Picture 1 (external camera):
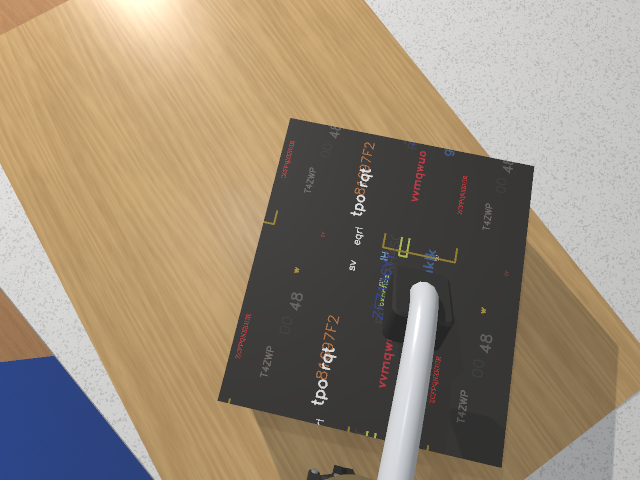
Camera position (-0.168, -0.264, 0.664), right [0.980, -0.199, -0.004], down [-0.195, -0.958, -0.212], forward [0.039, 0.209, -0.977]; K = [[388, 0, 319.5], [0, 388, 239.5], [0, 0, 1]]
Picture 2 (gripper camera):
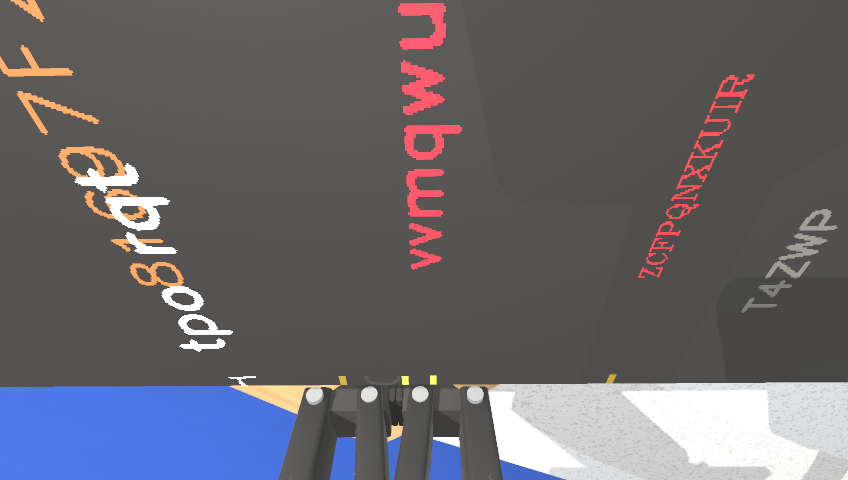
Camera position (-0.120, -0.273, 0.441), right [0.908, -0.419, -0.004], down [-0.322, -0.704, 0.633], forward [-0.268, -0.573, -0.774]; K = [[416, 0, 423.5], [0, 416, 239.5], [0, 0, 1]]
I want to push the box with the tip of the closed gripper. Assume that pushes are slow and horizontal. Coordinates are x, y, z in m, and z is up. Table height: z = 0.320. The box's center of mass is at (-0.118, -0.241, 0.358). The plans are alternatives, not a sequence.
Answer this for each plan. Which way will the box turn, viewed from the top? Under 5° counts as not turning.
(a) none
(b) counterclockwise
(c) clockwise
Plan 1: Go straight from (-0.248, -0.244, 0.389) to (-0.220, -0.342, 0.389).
b
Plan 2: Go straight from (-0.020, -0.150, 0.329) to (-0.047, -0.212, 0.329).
c
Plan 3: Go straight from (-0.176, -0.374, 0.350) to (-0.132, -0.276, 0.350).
a
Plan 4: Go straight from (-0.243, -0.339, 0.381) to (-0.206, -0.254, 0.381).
c
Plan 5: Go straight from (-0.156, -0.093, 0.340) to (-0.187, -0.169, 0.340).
b
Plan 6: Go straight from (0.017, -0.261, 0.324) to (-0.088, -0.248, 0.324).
a
